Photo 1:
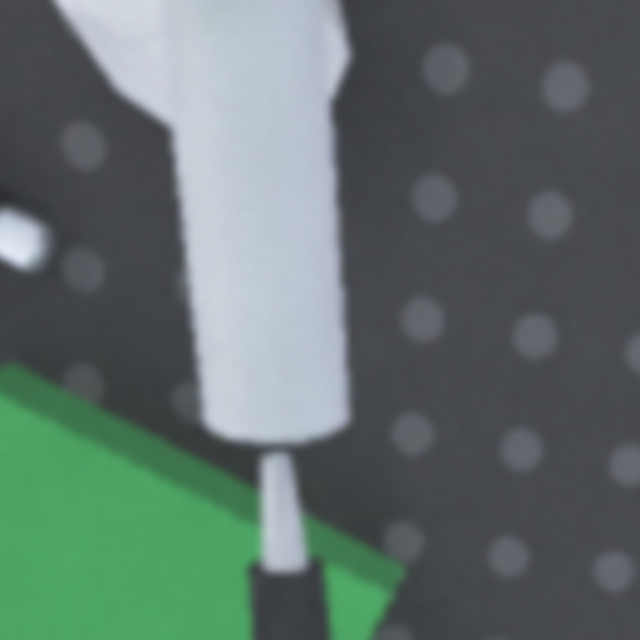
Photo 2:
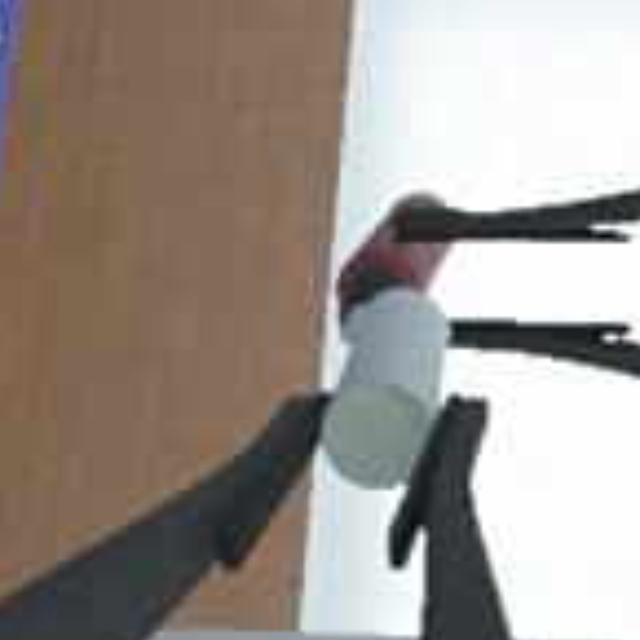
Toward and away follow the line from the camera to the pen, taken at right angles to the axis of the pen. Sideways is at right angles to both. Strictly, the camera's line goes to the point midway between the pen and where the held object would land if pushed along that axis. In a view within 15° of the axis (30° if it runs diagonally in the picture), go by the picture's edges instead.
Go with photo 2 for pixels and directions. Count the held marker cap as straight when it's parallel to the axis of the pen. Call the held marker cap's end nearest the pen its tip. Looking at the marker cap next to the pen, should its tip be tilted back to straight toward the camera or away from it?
Its tip should be tilted back toward the camera.

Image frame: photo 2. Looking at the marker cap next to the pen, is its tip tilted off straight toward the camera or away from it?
Its tip is tilted off away from the camera.

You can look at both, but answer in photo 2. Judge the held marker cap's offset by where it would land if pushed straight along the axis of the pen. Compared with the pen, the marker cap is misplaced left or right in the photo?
Right

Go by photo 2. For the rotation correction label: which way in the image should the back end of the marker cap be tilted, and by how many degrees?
Left, 3°

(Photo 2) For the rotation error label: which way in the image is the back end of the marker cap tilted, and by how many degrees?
Right, 3°

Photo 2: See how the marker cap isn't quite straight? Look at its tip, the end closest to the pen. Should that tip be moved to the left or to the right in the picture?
Right

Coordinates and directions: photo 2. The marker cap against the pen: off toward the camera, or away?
toward the camera

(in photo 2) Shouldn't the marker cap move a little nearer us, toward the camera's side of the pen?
No
